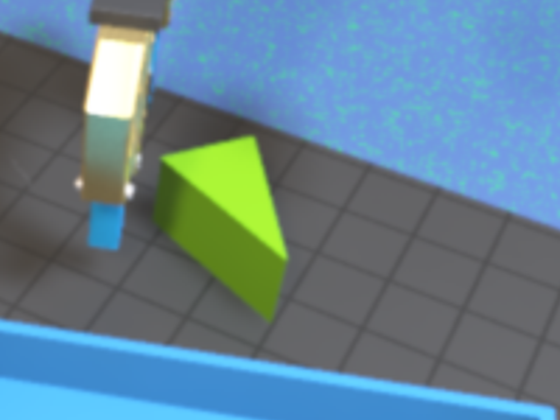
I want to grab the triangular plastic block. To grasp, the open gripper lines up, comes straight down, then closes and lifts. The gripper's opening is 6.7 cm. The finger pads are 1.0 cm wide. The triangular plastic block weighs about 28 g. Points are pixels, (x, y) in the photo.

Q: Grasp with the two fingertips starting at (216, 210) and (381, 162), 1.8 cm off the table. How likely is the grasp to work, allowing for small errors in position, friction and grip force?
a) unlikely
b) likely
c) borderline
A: a
